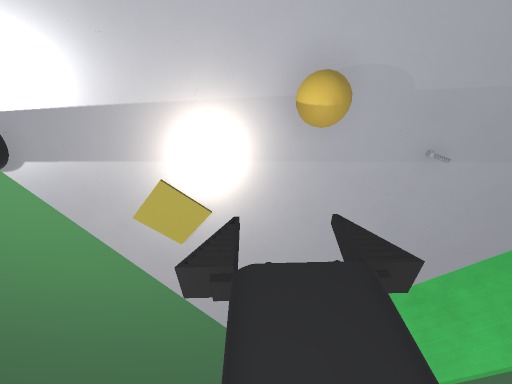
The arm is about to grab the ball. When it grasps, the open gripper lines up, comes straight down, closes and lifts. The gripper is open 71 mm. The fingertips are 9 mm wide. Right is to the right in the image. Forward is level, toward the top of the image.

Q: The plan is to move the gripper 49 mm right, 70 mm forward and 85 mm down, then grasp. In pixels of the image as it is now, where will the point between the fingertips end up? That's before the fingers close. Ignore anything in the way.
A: [331, 103]

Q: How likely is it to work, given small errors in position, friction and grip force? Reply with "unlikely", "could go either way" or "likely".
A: unlikely
